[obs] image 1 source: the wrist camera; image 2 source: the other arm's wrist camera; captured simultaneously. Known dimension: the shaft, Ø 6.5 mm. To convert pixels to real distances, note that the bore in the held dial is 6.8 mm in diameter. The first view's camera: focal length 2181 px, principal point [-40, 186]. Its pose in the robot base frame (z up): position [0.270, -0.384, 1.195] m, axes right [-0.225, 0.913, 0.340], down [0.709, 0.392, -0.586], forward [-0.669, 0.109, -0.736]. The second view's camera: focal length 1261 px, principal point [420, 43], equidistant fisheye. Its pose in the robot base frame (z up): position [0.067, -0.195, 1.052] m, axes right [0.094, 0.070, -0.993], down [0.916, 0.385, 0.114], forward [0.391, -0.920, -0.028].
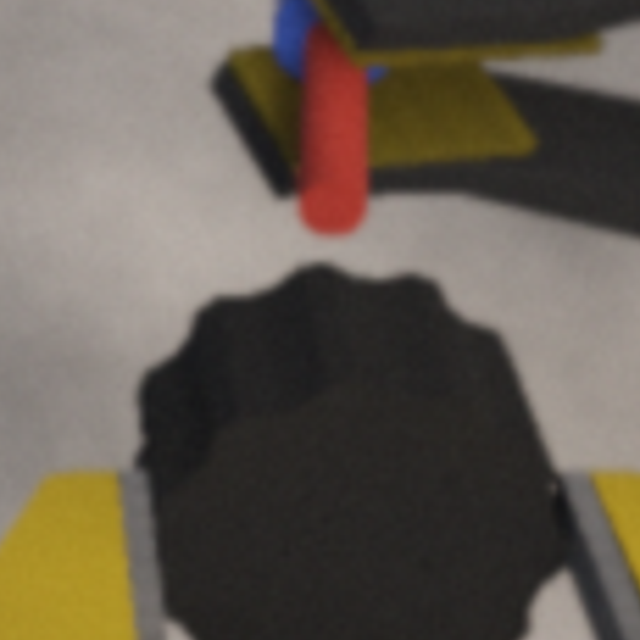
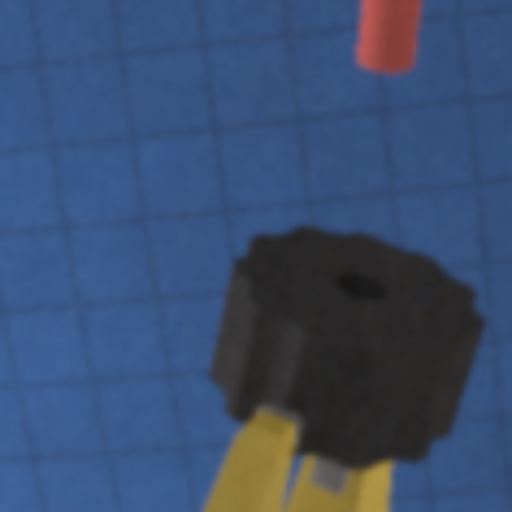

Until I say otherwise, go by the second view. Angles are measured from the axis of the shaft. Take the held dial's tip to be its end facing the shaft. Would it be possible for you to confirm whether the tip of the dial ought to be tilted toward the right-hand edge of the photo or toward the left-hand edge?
It ought to be tilted toward the left-hand edge.
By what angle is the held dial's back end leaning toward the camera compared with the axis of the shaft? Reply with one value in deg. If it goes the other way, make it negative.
6.6
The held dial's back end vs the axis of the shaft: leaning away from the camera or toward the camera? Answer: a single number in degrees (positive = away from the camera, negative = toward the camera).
-6.6
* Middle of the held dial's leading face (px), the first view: [325, 427]
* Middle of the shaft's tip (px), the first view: [331, 210]
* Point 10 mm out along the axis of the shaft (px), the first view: [330, 273]
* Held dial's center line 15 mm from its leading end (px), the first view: [353, 541]
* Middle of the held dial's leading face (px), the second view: [361, 286]
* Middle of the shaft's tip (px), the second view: [385, 61]
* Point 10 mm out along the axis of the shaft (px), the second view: [377, 138]
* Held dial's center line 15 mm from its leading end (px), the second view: [335, 384]
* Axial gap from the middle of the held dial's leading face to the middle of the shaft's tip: 31.3 mm
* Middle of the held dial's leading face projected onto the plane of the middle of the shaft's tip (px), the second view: [385, 60]
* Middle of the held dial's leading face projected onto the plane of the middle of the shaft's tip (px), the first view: [330, 210]
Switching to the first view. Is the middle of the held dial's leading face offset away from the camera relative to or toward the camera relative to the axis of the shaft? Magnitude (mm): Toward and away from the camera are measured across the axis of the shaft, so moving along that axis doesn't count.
0.0 mm
